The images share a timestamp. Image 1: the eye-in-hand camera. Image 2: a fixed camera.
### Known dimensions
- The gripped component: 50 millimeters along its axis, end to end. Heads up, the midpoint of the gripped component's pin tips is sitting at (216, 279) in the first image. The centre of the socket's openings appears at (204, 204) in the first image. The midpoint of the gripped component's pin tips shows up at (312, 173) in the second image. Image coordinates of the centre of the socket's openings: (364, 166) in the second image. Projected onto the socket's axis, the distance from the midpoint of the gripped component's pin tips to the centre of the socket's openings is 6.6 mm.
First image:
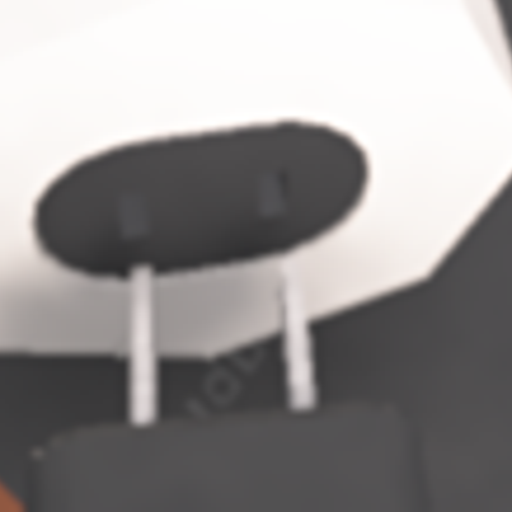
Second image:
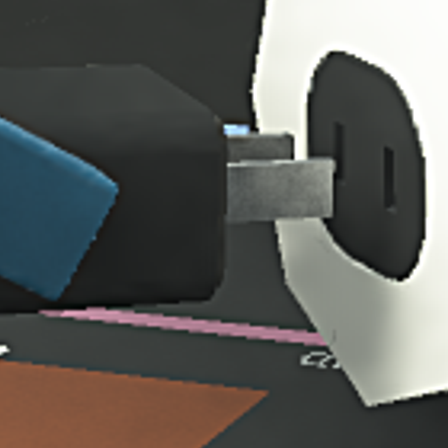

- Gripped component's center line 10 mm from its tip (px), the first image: (222, 404)
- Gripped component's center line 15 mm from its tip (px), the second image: (185, 180)
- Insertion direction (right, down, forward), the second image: [0.86, -0.16, 0.48]
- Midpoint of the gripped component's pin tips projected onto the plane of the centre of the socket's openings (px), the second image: (365, 166)
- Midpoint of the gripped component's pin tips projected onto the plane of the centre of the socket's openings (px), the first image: (207, 204)
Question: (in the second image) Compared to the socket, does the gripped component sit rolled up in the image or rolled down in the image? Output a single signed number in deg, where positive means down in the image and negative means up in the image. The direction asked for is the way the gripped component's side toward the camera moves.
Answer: 0
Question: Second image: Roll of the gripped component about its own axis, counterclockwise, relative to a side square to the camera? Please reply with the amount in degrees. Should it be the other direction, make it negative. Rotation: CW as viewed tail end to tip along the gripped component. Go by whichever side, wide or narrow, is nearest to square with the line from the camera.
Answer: -15
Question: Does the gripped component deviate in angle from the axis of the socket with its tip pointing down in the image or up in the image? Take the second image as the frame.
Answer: Down
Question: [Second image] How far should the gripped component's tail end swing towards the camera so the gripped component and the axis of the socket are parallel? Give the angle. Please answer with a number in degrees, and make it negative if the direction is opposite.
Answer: 3
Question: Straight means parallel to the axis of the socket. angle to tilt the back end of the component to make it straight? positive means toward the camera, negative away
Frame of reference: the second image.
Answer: +3°
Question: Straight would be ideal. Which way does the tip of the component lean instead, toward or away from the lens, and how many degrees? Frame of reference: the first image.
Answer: Away from the lens, 3°
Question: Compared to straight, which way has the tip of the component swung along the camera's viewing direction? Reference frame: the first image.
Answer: Away from the camera
